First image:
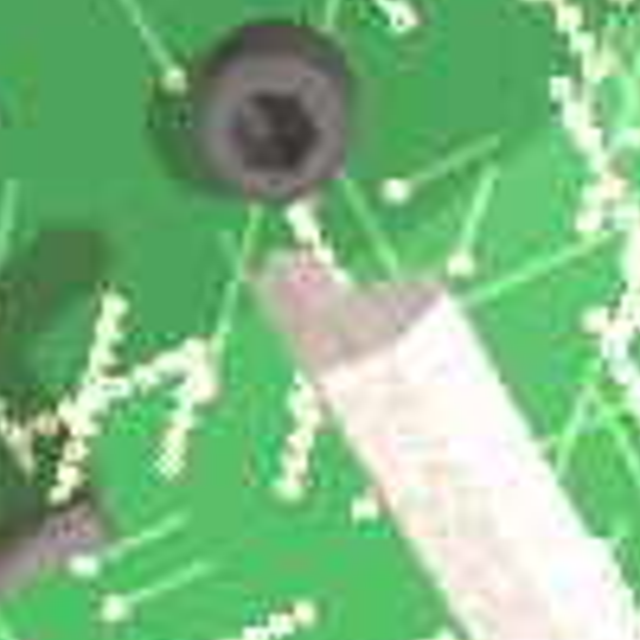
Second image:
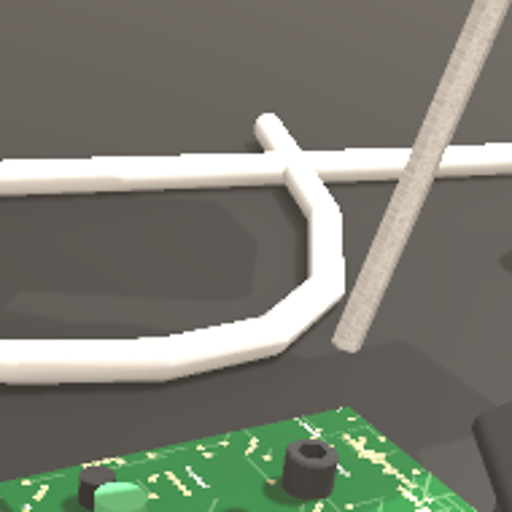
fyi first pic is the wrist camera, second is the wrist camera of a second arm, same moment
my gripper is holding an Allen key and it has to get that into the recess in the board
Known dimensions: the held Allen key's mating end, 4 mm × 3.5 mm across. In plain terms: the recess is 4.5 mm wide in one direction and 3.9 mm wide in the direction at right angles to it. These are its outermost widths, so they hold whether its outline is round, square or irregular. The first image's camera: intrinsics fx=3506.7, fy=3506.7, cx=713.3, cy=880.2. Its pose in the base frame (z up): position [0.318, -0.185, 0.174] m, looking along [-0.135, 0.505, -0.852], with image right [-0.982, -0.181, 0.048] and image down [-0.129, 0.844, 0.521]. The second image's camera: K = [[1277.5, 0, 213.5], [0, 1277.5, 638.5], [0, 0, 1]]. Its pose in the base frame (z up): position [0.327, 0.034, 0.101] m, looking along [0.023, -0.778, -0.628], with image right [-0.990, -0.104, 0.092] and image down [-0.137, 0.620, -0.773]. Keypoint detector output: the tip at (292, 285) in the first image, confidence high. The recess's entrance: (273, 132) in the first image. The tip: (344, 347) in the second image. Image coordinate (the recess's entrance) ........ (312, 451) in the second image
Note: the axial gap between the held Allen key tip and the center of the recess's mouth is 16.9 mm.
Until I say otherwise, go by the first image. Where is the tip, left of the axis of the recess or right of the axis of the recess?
right

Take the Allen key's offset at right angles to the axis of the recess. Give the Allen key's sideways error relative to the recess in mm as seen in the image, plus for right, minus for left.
+2.0 mm

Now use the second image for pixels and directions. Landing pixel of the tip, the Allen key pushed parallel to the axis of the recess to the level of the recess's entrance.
(326, 456)

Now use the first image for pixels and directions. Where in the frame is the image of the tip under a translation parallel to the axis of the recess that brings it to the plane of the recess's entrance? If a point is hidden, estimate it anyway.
(310, 155)

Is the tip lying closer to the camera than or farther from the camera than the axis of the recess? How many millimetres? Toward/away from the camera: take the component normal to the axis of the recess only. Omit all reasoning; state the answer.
farther, 0.8 mm

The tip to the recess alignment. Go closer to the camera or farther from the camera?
closer

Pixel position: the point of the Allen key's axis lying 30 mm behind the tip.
(448, 523)

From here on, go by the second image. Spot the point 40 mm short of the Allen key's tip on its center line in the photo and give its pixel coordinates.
(476, 38)

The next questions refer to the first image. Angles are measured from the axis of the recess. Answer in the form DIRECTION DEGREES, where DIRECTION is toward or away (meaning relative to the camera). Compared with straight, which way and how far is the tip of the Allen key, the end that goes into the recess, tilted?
away 7

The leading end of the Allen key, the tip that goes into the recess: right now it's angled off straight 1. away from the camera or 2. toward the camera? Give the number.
1

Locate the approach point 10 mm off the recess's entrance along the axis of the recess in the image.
(260, 206)

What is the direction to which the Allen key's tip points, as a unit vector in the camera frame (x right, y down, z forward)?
[-0.30, -0.44, 0.85]

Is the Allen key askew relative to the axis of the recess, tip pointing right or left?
left

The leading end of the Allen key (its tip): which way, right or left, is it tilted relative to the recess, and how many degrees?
Left, 13°

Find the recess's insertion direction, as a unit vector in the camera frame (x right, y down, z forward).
[-0.05, -0.52, 0.85]
